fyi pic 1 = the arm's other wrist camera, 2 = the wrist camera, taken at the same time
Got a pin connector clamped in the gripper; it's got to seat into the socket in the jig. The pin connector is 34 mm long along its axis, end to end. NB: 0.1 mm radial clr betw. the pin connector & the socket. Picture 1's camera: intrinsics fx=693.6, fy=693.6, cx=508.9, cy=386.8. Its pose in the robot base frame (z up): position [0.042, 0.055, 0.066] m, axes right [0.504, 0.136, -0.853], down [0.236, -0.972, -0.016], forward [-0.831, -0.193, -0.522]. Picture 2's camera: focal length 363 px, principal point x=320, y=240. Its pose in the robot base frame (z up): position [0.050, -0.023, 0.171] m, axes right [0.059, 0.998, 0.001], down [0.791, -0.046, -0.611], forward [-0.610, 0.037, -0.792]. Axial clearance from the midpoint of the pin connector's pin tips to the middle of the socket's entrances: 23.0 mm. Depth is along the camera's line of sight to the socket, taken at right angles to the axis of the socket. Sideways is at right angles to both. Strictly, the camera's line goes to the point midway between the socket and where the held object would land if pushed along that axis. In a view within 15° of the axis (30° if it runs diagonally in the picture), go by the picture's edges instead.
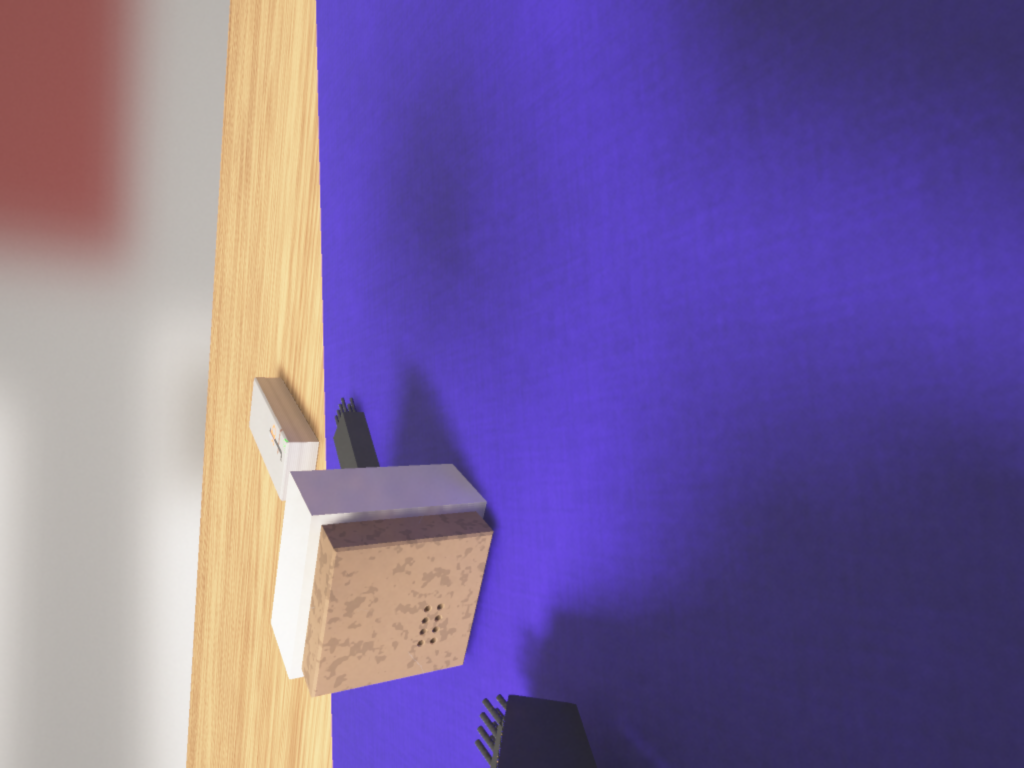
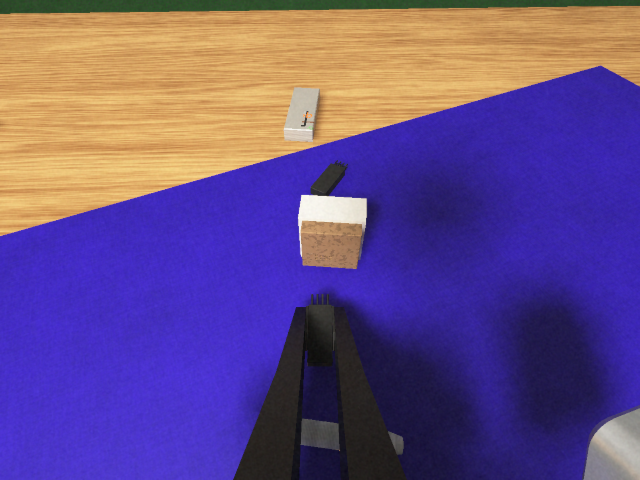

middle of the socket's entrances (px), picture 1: x=430, y=625
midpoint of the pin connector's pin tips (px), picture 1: x=488, y=719
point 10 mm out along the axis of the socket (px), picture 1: x=453, y=662
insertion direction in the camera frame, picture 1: [-0.48, -0.37, 0.80]
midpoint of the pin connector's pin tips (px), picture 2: x=319, y=295
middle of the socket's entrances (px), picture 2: x=323, y=257
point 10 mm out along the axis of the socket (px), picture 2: x=322, y=273
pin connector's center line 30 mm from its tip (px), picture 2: x=319, y=356
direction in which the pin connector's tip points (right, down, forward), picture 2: [0.00, -0.81, 0.58]
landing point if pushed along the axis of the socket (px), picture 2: x=323, y=257
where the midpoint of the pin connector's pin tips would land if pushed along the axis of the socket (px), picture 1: x=430, y=625
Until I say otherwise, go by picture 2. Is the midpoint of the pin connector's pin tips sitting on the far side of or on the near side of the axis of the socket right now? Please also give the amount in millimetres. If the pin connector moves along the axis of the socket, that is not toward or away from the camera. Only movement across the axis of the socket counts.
0 mm
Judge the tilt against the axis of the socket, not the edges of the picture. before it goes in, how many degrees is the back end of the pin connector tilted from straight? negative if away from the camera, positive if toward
-1.9°
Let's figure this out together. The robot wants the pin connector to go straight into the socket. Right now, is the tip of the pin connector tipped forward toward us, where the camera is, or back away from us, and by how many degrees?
Forward toward us, 1.9 degrees.
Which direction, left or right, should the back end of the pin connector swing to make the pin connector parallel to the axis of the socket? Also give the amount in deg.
left, 4.6°
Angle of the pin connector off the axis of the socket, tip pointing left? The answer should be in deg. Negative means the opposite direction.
+4.6
